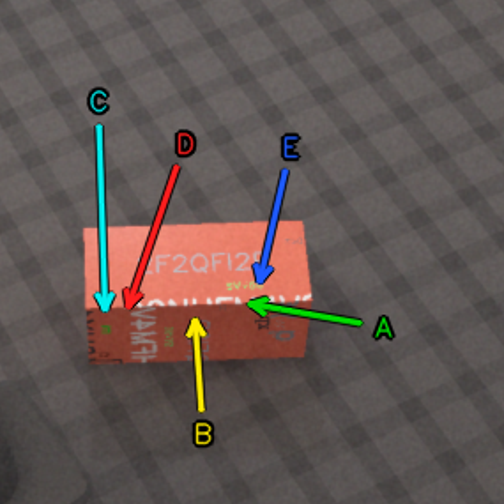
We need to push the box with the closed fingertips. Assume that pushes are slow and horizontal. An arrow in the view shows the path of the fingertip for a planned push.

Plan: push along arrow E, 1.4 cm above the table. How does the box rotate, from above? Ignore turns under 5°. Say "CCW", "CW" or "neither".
CW
